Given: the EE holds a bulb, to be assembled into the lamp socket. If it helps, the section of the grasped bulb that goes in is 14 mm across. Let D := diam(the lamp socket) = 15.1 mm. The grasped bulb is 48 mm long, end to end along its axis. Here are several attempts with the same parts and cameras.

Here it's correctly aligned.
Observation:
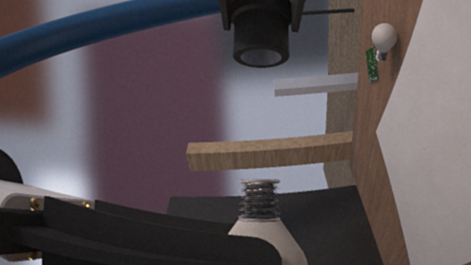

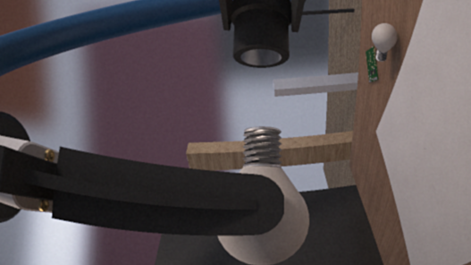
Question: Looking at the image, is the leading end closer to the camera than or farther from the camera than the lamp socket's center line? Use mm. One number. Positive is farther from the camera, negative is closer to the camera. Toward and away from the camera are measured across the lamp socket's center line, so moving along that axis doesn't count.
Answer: 5.4
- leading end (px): x=262, y=130

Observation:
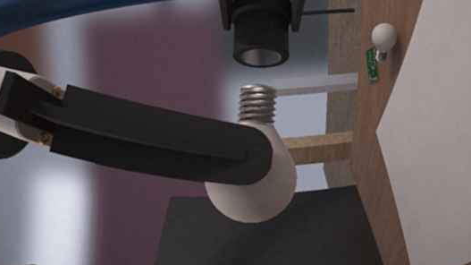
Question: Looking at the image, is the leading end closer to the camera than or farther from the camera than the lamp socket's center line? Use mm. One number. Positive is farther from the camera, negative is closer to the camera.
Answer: 1.6
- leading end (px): x=258, y=88

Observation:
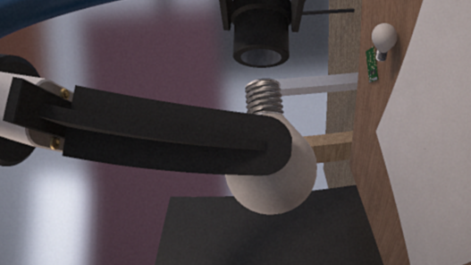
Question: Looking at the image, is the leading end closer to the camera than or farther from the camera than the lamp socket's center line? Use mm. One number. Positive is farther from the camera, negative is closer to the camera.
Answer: 7.2
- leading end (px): x=262, y=85

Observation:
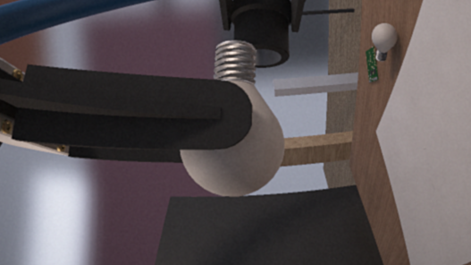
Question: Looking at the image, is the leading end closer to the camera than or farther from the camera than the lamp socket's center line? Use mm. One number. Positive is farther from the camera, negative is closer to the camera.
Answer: -11.3
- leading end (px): x=235, y=48
